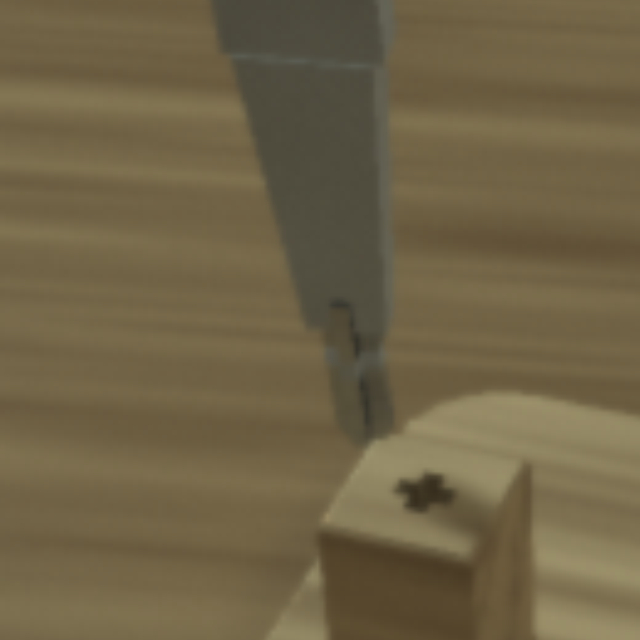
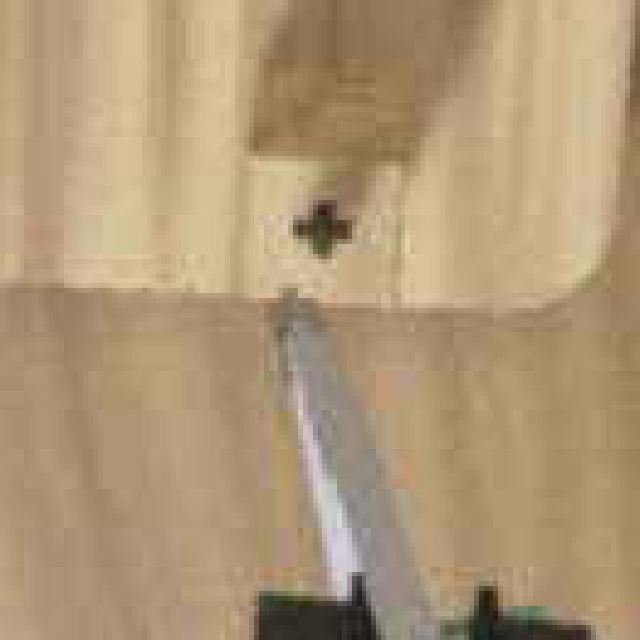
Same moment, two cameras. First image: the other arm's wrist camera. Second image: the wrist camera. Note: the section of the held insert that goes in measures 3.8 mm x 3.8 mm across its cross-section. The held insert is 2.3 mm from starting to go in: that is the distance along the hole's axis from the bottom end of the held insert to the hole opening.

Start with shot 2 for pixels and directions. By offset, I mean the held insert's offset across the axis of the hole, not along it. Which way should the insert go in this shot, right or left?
It should go right.
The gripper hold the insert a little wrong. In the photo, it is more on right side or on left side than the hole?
Left side
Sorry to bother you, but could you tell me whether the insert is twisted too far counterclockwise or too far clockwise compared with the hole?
Counterclockwise
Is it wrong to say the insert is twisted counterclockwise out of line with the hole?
No
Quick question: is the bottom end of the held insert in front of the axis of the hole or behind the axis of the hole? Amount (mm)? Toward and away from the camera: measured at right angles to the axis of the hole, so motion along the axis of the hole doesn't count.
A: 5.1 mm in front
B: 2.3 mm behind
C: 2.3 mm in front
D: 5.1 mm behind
D
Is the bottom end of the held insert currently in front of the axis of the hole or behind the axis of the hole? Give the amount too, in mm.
behind, 5.1 mm
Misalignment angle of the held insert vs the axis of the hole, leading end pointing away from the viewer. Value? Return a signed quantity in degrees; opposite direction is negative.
1.8
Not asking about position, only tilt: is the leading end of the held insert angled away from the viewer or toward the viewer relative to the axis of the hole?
away
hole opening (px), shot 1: (424,492)
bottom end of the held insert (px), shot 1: (367,433)
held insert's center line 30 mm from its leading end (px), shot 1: (317,103)
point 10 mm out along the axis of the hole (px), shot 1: (417,376)
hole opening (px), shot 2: (322,230)
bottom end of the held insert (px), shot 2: (288,305)
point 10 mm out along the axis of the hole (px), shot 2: (318,287)
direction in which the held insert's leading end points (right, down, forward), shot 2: [-0.17, -0.29, 0.94]
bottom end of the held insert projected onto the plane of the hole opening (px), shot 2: (290,292)
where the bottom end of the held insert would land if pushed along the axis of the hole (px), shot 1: (369,459)
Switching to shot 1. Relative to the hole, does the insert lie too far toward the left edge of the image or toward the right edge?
It lies too far toward the left edge.
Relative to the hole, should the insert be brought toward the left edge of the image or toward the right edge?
It should be brought toward the right edge.
